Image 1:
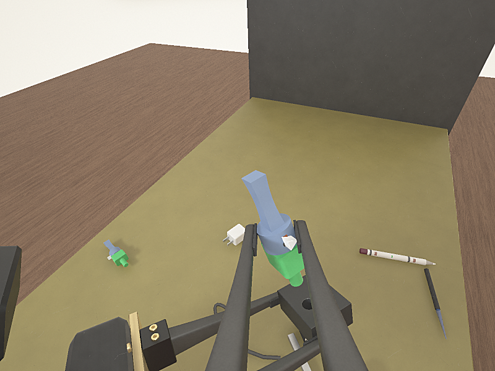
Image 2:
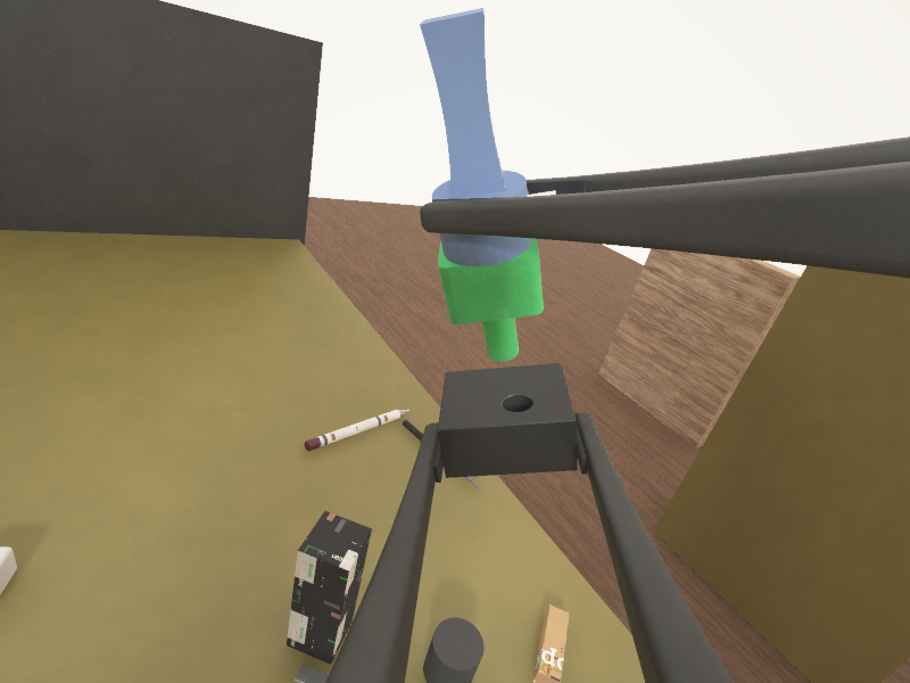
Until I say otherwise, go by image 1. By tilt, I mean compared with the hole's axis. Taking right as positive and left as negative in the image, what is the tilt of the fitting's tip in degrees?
9°

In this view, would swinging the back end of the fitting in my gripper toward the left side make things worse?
Yes

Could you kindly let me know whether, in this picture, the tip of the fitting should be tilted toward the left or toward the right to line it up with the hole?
The tip should be tilted toward the left.

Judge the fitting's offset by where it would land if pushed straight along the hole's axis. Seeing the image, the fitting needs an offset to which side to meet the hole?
The right

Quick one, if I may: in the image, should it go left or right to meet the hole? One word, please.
right

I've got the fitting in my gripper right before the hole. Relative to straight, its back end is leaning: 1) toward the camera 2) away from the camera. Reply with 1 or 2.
1

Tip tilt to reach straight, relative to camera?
3° toward the camera.

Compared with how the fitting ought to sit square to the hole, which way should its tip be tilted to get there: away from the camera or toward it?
Toward it
